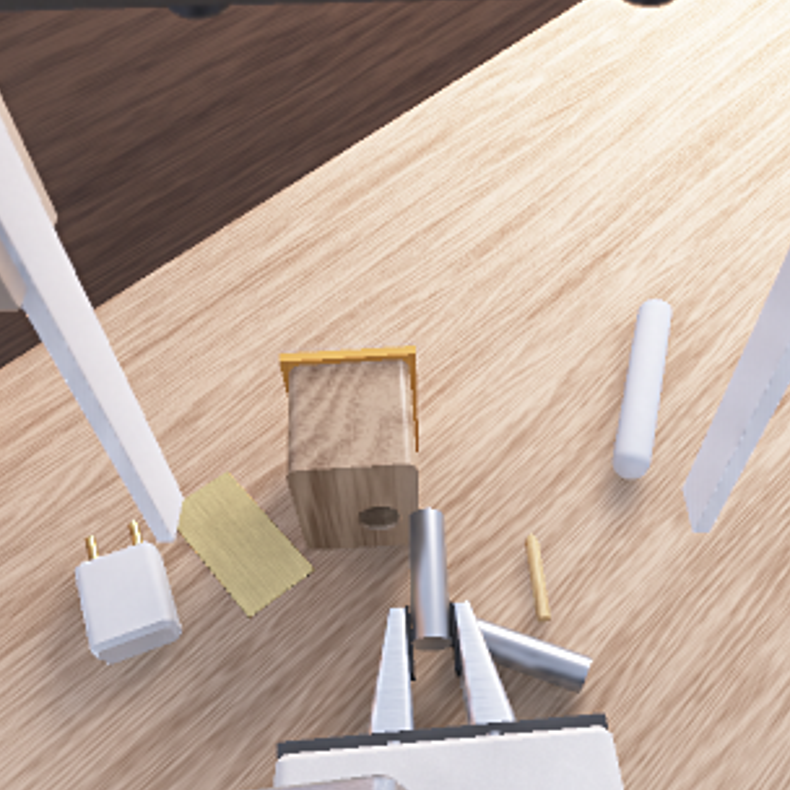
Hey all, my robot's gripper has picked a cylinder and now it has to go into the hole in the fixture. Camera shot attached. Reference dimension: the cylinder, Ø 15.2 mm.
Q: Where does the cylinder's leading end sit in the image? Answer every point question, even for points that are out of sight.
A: [426, 518]
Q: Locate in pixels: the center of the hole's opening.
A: [379, 518]
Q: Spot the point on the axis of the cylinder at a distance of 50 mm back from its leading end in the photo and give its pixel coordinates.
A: [431, 628]
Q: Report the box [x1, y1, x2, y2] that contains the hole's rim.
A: [359, 507, 399, 529]
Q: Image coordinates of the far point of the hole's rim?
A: [380, 528]
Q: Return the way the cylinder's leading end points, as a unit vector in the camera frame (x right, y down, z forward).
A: [-0.03, -0.86, 0.51]
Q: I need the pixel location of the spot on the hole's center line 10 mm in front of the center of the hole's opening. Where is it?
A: [380, 539]
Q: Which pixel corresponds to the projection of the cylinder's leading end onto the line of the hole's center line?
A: [379, 519]
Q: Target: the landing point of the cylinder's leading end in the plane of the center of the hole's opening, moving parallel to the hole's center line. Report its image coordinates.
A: [426, 517]
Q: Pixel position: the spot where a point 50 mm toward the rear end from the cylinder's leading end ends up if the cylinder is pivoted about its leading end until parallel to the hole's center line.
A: [436, 628]
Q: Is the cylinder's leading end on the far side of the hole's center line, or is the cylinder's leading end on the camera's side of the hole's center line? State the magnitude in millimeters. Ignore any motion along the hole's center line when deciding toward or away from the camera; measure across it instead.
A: Far side, 1.3 mm
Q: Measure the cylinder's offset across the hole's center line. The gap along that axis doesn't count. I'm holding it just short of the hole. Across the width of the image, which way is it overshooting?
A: To the right.
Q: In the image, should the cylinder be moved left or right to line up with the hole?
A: Left
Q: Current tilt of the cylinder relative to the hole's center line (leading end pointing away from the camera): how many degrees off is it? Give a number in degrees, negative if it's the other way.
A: 0
